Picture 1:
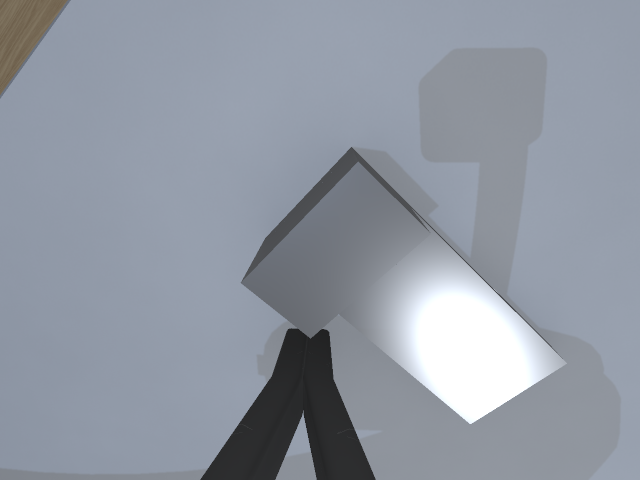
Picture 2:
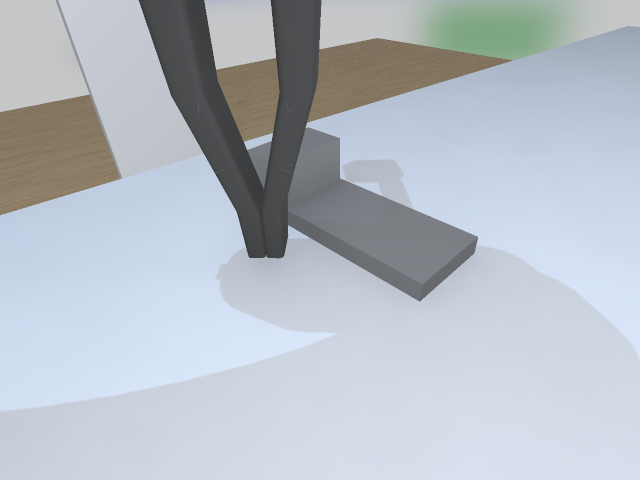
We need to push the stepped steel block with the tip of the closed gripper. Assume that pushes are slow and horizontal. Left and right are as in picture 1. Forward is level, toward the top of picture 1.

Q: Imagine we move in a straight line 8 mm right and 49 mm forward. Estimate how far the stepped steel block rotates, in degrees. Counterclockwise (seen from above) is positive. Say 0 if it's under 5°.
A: -23

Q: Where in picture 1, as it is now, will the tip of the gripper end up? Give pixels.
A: (325, 250)

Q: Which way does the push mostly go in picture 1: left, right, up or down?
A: up

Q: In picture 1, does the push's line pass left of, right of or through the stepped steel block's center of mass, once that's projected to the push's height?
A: Left of it

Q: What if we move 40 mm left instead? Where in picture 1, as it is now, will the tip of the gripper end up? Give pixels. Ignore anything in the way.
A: (221, 346)

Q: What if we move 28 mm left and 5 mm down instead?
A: (249, 340)
